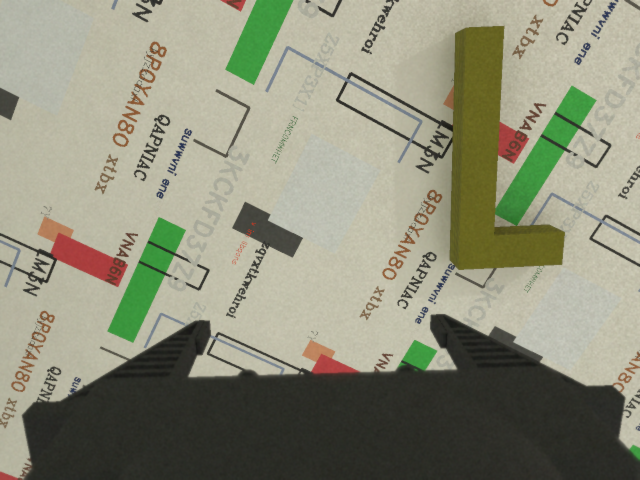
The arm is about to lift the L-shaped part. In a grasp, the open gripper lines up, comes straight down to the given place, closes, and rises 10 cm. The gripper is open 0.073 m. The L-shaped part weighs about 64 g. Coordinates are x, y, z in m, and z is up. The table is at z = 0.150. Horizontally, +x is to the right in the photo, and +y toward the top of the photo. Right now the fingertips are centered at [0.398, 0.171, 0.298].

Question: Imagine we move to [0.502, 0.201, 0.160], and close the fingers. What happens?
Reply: It's held firmly, and lifts cleanly.

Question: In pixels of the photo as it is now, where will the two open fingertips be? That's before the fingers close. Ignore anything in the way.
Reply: [428, 179] and [551, 177]

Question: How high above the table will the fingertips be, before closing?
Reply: 0.010 m
